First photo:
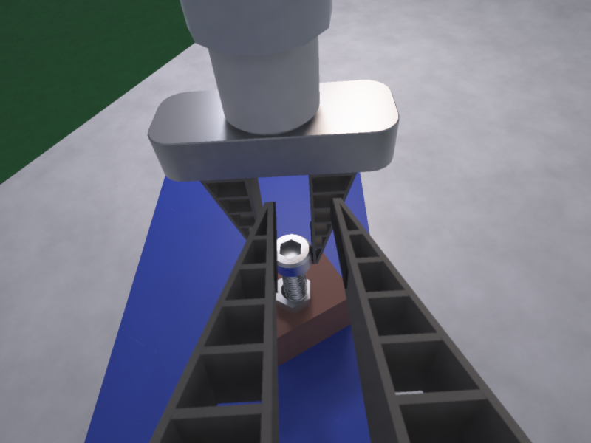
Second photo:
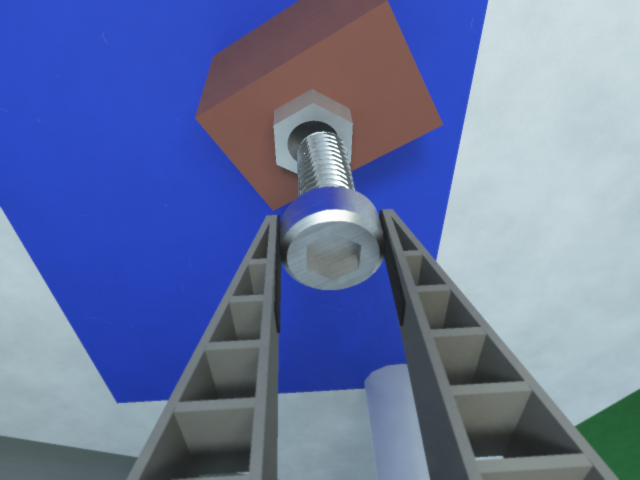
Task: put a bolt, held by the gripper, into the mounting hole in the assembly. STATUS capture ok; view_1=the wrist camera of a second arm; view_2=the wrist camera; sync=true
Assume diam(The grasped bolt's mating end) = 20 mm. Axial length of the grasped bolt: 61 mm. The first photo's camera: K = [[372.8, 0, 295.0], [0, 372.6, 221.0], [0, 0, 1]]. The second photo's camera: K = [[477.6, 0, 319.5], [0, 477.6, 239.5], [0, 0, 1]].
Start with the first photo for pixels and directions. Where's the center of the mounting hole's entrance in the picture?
[292, 289]
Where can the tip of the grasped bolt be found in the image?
[296, 291]
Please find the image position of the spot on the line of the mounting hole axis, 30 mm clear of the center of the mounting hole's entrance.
[289, 271]
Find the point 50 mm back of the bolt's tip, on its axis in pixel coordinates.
[291, 257]
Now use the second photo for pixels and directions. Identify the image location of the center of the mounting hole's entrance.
[313, 144]
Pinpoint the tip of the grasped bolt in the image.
[322, 153]
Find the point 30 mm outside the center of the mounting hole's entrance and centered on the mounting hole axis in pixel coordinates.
[317, 190]
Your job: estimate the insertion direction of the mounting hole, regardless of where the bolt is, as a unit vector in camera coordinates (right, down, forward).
[-0.05, -0.67, 0.74]
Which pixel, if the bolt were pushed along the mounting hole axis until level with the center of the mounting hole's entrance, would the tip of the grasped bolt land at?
[321, 150]
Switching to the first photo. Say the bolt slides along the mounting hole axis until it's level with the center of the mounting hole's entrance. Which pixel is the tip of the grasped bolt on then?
[296, 292]
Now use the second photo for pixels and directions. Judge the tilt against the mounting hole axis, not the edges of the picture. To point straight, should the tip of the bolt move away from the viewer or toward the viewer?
toward
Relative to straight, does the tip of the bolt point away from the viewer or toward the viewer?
away
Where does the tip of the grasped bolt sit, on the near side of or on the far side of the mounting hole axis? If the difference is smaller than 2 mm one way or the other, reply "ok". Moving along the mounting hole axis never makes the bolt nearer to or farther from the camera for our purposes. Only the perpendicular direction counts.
Far side
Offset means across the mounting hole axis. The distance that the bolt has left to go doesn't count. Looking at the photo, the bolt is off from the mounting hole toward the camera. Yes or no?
No
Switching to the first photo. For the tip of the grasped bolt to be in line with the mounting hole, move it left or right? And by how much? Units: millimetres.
Left, 2.8 mm
